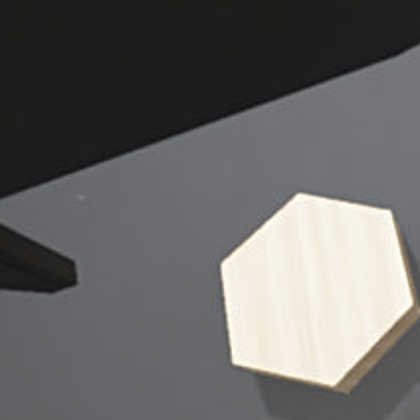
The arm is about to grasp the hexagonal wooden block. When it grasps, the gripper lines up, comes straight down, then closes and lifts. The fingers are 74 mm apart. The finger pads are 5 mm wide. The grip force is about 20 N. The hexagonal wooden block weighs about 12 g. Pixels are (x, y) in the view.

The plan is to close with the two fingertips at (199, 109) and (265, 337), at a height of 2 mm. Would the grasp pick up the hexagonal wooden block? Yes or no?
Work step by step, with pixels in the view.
Way in: a finger hits the hexagonal wooden block at (260, 326).
Answer: No
